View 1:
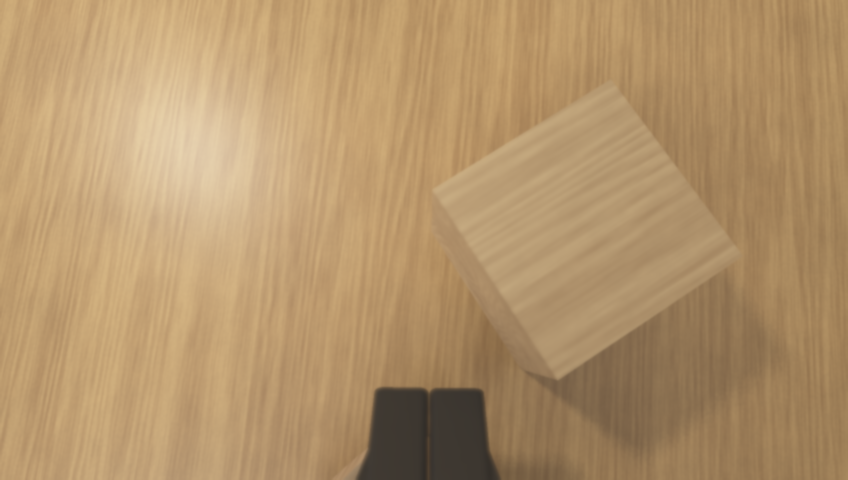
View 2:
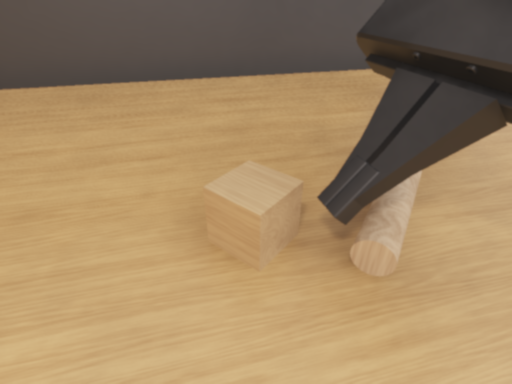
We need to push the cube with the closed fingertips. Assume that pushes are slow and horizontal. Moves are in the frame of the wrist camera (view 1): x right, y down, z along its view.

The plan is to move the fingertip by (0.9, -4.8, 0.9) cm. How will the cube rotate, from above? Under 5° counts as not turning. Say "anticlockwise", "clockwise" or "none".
clockwise
